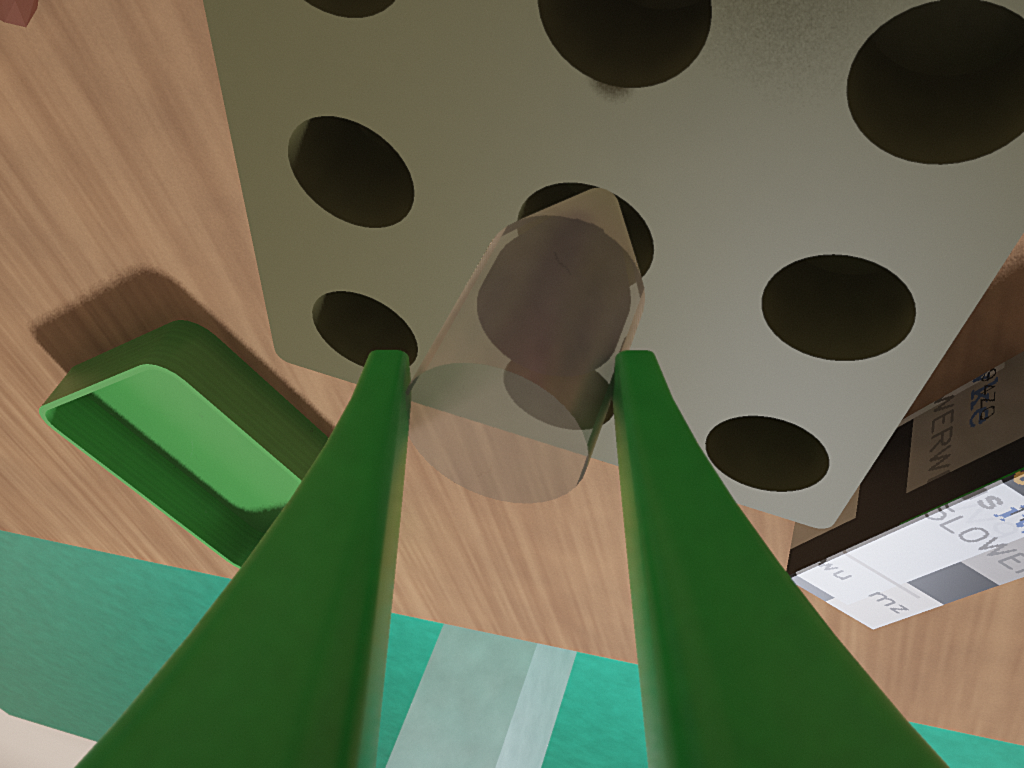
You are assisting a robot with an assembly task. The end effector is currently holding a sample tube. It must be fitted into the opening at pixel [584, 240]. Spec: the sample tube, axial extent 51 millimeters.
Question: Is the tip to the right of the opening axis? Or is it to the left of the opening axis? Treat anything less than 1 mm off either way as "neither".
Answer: neither
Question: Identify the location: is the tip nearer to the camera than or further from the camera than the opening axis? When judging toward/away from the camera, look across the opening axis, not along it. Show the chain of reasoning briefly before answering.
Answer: Tip at (600, 204), opening at (584, 240)
Gap along the axis ≈ 11.2 mm
Pushed straight in, it lands at (618, 160)
Its miss has a component of 86.6 px nearer to the camera
Scale that way ≈ 4.5 px/mm
Offset = 86.6 / 4.5 = 19.2 mm
Answer: Nearer
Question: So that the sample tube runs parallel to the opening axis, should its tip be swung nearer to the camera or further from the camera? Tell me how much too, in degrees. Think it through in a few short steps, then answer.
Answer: If it were straight, the sample tube would be seen about 42° from end-on
It's seen about 36° from end-on
Its tail end leans 42 - 36 = 6° nearer to the camera, so its tip points further from the camera
Answer: Nearer, 6 degrees
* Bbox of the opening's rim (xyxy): [517, 182, 654, 292]
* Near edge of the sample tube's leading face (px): (606, 189)
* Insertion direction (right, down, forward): [0.32, -0.74, 0.59]
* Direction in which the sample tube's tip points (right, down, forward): [0.31, -0.67, 0.68]
